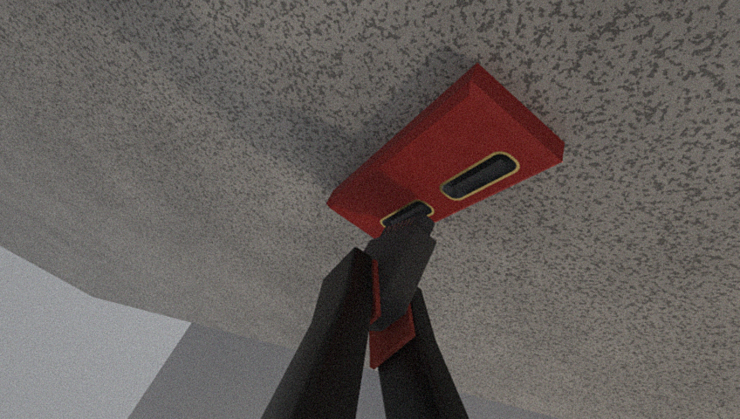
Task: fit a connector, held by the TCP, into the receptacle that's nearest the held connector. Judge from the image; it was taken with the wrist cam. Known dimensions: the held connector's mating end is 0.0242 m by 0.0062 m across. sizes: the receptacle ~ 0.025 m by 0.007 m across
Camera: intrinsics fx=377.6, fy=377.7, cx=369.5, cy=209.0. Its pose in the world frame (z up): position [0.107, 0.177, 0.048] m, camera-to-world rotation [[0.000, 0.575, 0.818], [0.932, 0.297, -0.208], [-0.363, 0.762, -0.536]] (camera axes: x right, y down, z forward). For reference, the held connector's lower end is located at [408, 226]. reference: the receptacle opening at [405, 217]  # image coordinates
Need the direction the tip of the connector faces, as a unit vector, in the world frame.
[-0.04, 0.09, -1.00]

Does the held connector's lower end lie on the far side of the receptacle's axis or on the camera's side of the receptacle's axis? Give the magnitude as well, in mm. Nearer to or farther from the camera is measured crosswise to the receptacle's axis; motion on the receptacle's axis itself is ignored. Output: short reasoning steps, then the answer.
Tip at [408, 226], receptacle at [405, 217]
Gap along the axis ≈ 5.6 mm
Pushed straight in, it lands at [413, 213]
Its miss has a component of 6.2 px towards the camera
Scale that way ≈ 1.6 px/mm
Offset = 6.2 / 1.6 = 3.9 mm
=> 3.9 mm to the camera's side

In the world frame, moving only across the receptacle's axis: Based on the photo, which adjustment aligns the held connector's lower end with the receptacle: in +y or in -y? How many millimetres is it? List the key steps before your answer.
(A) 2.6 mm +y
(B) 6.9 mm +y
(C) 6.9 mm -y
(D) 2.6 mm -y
Move right ≈ -2.1 mm, along [0.13, 0.99, 0.00]
Move away from the camera ≈ 3.9 mm, along [0.99, -0.13, 0.00]
y: -2.1 × 0.99 + 3.9 × -0.13 = -2.6 mm
=> D

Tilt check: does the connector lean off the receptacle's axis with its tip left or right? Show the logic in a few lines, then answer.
Tip at [408, 226]
20 mm back along its center line: [383, 275]
If it were straight, that would be at [388, 277]
The difference has a component of 5.4 px left
At about 3.23 px/mm, that's 5.4 / 3.23 = 1.7 mm
Its tail end leans asin(1.7 / 20) = 5° that way, so its tip points right
=> right

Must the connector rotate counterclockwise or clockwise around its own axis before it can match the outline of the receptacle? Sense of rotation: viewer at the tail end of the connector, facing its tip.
counterclockwise

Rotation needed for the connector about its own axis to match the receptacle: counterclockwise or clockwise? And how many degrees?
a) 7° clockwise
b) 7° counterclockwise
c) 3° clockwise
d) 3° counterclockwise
d

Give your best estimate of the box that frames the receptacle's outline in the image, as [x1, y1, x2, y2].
[382, 201, 431, 230]

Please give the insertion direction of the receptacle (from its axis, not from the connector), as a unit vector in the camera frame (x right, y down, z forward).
[0.36, -0.76, 0.54]

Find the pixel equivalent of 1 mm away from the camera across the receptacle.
1.6

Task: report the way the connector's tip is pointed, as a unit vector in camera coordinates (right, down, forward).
[0.44, -0.75, 0.48]
